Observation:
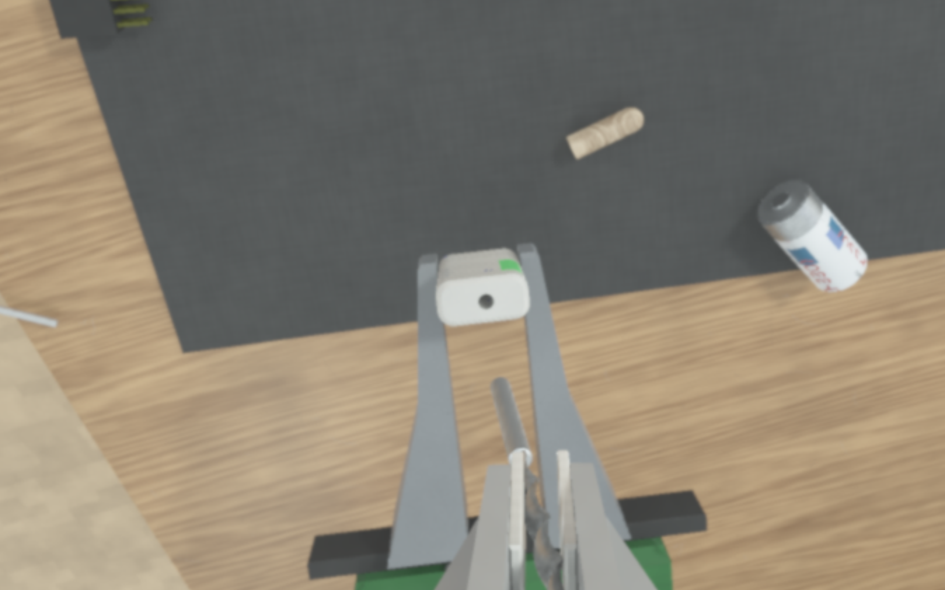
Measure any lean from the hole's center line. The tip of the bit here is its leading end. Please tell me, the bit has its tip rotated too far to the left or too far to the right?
Too far to the left.
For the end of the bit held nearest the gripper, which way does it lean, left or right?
right
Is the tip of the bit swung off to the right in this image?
No.
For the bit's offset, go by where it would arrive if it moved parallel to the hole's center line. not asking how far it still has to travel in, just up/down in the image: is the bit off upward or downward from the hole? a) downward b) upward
b
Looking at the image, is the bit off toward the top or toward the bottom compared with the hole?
It's off toward the top of the image.
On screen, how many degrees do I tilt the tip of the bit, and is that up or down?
7°, down
